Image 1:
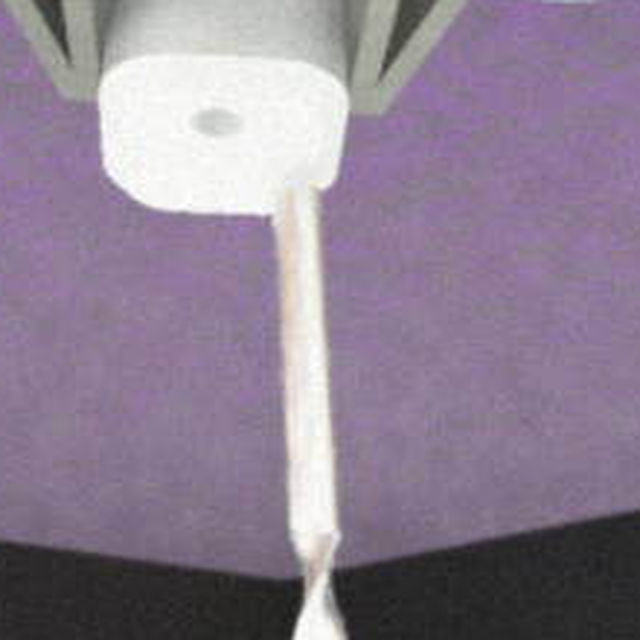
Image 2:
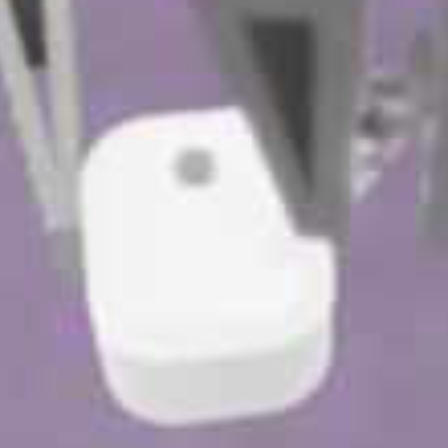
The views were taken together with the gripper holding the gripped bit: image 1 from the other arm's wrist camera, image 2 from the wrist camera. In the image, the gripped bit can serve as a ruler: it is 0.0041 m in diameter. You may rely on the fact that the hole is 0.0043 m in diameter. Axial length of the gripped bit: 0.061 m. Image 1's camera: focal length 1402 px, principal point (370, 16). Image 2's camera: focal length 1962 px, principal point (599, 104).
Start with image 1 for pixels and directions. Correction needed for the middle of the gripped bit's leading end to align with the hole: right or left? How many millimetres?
Left, 7 mm
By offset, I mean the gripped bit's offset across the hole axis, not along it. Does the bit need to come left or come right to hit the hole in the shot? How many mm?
Left, 7 mm
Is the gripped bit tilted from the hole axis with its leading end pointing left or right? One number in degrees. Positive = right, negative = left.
-5
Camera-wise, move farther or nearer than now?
Nearer
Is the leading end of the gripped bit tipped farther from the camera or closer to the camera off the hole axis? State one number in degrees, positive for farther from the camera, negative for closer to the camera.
-17
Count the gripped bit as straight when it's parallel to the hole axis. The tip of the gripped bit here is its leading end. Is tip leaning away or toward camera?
toward
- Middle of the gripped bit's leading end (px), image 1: (296, 185)
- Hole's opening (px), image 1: (217, 123)
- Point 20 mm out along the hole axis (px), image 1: (203, 363)
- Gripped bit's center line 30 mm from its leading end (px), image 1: (317, 570)
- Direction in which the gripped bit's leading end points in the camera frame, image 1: [-0.07, -0.94, 0.34]
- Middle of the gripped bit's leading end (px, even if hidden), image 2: (287, 242)
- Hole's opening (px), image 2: (195, 167)
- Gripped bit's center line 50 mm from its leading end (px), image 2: (388, 109)
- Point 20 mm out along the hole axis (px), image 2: (183, 45)
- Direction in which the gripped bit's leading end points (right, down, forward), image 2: [-0.27, 0.22, 0.94]
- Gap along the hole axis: 1 mm
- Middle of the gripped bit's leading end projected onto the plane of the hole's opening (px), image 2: (287, 245)
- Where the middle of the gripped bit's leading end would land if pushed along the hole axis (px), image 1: (296, 179)
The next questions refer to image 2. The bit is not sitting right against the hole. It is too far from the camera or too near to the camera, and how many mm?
Too near to the camera, by 8 mm.
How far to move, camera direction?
8 mm away from the camera.
